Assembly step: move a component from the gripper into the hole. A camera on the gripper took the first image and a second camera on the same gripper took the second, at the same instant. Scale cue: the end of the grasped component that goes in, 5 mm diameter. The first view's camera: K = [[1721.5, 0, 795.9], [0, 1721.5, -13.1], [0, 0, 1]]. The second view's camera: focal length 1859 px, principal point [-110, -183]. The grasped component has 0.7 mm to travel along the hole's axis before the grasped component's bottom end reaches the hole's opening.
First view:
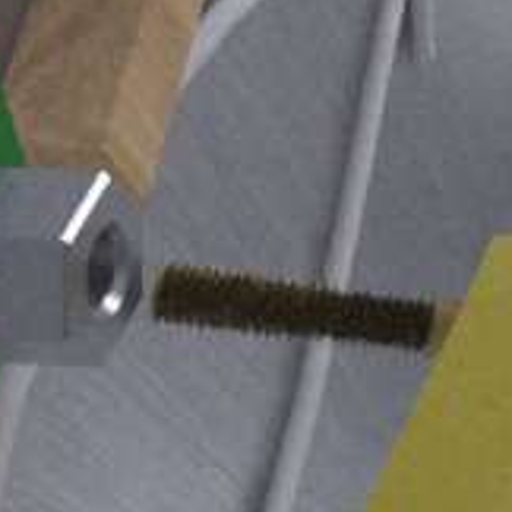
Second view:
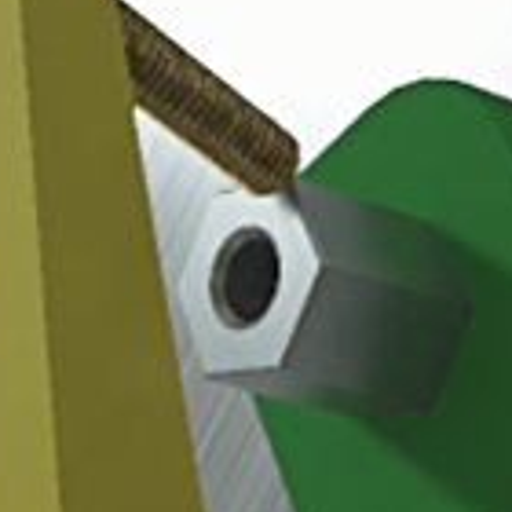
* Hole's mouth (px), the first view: [108, 270]
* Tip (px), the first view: [157, 290]
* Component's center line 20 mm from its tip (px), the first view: [426, 326]
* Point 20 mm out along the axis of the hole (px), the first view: [386, 282]
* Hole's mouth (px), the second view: [244, 277]
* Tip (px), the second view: [272, 165]
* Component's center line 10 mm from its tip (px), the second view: [173, 88]
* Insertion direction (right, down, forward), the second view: [0.83, 0.33, 0.44]
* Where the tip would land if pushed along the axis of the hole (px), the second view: [281, 168]
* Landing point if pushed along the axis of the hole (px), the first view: [147, 289]
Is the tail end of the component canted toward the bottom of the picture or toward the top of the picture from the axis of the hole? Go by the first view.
Down
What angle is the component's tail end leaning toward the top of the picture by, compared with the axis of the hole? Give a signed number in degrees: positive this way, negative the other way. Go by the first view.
-5
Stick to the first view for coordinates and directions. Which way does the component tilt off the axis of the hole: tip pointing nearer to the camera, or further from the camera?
Nearer
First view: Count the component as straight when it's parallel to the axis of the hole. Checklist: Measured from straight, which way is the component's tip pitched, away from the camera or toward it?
The tip is pitched 14° toward the camera.
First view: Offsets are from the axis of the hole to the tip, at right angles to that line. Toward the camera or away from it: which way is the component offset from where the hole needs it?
Away
